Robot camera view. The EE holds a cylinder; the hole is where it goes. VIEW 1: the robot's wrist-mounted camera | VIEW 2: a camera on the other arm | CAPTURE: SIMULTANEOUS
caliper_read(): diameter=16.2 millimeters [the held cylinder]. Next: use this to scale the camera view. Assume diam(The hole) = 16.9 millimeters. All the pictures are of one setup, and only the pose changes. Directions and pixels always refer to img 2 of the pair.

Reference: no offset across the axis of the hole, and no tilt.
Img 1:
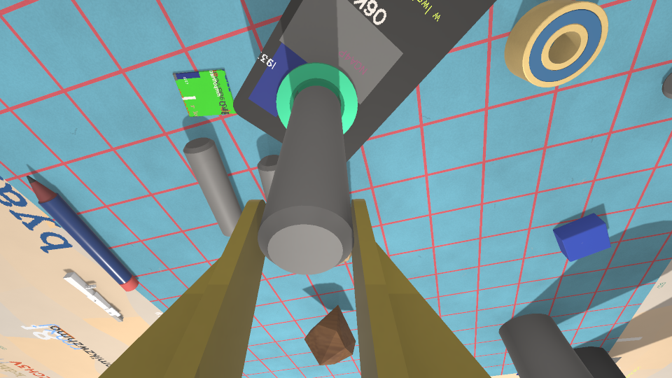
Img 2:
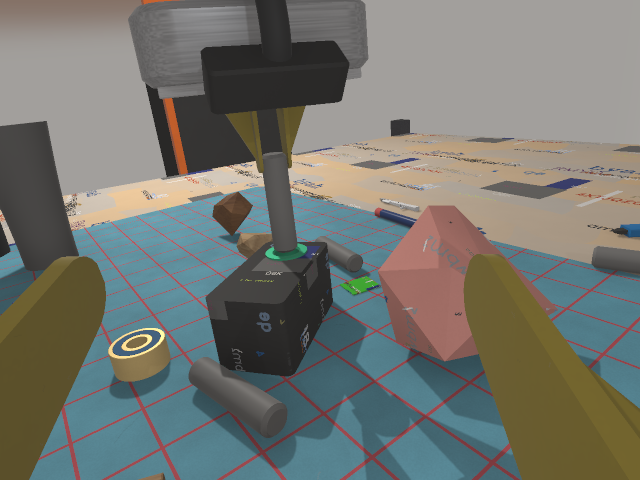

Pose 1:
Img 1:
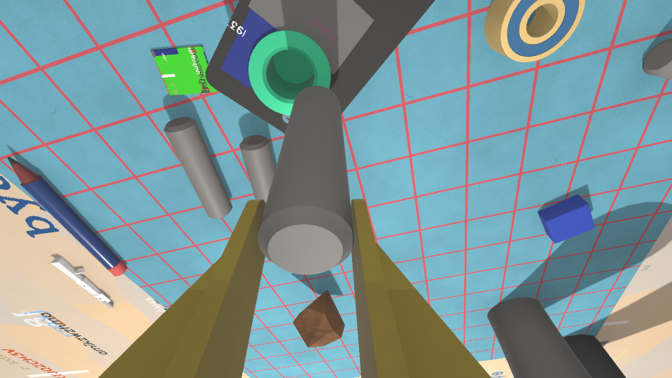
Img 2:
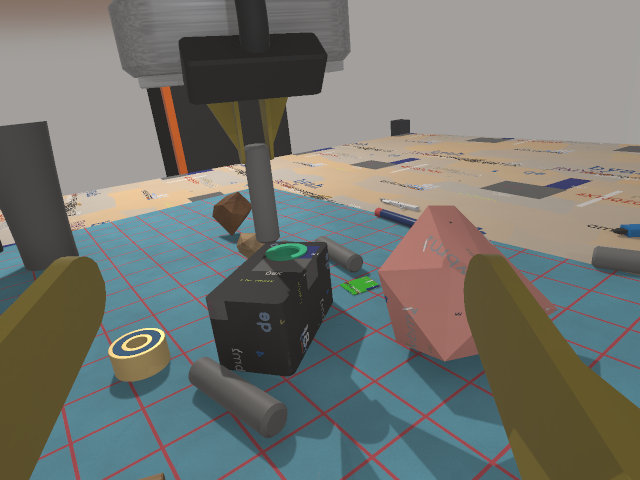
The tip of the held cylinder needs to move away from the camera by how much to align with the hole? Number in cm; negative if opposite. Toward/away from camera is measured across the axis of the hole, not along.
-0.61
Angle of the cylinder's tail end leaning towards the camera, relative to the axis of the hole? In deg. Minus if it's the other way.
+1
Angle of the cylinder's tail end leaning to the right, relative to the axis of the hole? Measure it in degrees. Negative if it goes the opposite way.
+1
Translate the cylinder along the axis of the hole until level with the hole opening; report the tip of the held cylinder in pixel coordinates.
(270, 250)
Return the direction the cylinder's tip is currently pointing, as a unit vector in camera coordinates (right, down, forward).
[0.09, 0.93, 0.35]
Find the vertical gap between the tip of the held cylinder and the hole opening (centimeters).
0.71 cm
